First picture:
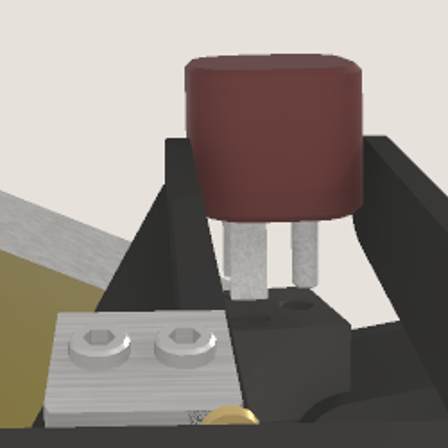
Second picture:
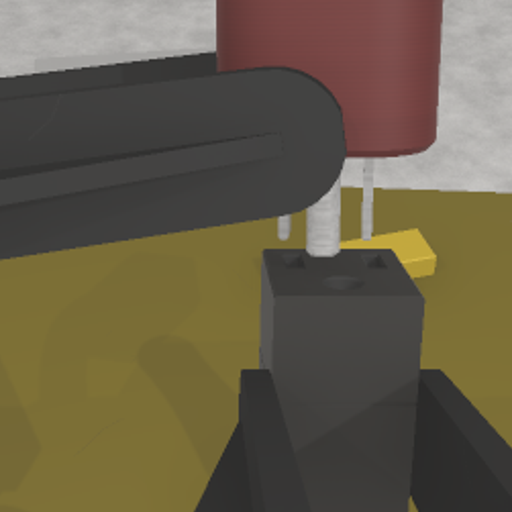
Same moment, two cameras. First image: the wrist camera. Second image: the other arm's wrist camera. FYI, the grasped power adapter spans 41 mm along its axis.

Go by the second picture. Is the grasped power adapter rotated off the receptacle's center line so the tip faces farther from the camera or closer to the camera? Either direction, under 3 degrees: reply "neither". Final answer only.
neither
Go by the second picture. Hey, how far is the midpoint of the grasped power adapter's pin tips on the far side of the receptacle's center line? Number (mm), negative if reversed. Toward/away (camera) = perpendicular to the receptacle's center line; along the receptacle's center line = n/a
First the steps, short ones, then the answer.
The second picture: tip at (324,244), receptacle at (338,270)
The first picture: tip at (272,286), receptacle at (265,306)
Let g be the gap along the axis, d the offset away from the second picture's camera, and s the offset to the right in the second picture
s ≈ -2.3 mm
In the second picture it looks 4.0 mm out along the axis: 0.95 g + 0.3 d = 4.0
In the first picture it looks 1.2 mm across the axis (right is positive): -0.99 d - 0.16 s = 1.2
Solving: g = 4.5 mm, d = -0.8 mm
So: -0.8
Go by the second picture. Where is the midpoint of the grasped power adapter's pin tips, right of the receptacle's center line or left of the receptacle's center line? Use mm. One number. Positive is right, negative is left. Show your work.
Tip at (324,244), receptacle at (338,270)
Gap along the axis ≈ 4.4 mm
Pushed straight in, it lands at (322,271)
Its miss has a component of 15.0 px left
Scale that way ≈ 6.56 px/mm
Offset = 15.0 / 6.56 = 2.3 mm
So: -2.3
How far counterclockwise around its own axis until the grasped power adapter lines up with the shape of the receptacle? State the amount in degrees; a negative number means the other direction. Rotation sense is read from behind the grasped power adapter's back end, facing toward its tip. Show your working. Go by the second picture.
Across its tip, its midline runs from (277,243) to (371,245)
Matched to the receptacle, that would run from (277,245) to (370,243)
So it's rolled about 9° clockwise
So: 9
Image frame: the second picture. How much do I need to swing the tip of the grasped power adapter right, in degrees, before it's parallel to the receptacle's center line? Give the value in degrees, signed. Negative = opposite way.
-1
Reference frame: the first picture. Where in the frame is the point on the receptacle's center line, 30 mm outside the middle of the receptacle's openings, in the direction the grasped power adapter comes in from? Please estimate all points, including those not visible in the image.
(267,144)
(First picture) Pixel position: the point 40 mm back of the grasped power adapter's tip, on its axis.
(269,66)
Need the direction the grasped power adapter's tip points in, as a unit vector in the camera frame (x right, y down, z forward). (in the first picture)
[0.03, 1.00, 0.09]
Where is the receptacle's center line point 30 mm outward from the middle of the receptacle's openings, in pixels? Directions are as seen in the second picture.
(347,73)
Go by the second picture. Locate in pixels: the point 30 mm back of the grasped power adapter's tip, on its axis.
(328,42)
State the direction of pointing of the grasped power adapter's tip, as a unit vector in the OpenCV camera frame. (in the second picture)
[0.02, 0.96, 0.30]
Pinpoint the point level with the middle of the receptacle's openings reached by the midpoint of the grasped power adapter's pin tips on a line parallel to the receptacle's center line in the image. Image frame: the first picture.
(272,310)
